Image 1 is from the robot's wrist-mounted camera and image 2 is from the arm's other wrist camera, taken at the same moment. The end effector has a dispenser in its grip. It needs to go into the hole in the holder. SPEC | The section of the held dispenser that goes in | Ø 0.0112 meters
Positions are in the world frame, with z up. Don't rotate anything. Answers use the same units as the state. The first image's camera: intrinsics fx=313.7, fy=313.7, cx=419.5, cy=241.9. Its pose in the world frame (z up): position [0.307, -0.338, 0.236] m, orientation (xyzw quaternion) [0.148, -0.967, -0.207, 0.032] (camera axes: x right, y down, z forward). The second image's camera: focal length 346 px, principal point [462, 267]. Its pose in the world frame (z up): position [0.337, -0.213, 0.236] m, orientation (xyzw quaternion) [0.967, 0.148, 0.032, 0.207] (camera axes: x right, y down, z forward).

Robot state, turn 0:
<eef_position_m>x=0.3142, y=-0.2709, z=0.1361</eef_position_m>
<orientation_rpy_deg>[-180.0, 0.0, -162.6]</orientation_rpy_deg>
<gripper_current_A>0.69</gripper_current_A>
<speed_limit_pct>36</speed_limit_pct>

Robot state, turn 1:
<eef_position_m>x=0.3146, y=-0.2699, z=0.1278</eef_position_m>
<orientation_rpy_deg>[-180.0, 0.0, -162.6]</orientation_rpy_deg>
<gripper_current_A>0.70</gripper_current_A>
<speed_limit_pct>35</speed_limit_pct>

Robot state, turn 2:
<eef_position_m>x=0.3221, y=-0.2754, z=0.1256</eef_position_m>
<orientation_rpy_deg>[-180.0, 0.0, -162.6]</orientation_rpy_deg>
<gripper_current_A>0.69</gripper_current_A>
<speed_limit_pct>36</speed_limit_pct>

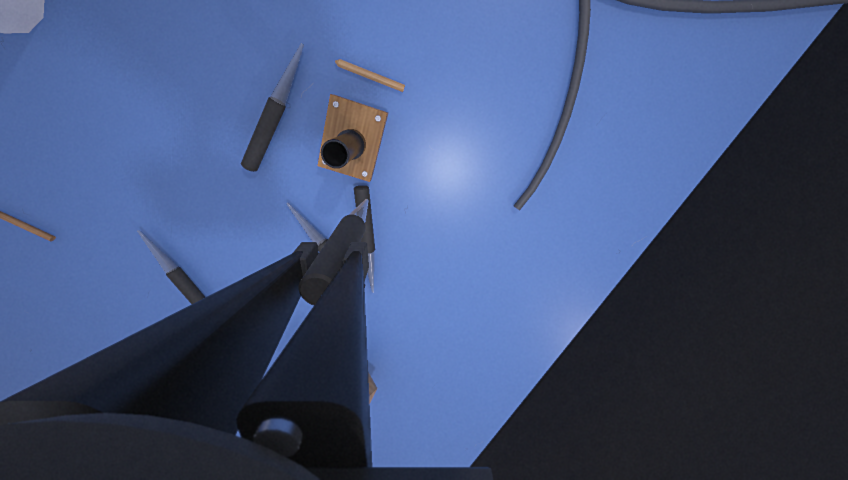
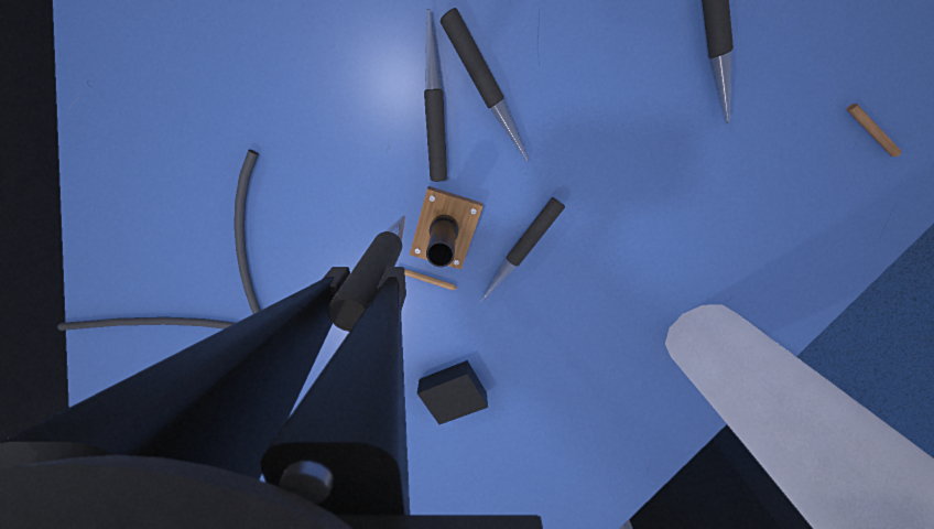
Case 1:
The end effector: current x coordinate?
0.3221 m
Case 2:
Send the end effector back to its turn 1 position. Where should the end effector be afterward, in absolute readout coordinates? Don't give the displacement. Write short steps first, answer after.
Now at x=0.3221, y=-0.2754, z=0.1256
Move by x=-0.0075, y=0.0055, z=0.0022
x: 0.3221 - 0.0075 = 0.3146
y: -0.2754 + 0.0055 = -0.2699
z: 0.1256 + 0.0022 = 0.1278
=> x=0.3146, y=-0.2699, z=0.1278
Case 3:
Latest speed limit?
36%
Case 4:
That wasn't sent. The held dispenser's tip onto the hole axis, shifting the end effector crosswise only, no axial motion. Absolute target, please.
x=0.3484, y=-0.2950, z=0.1256
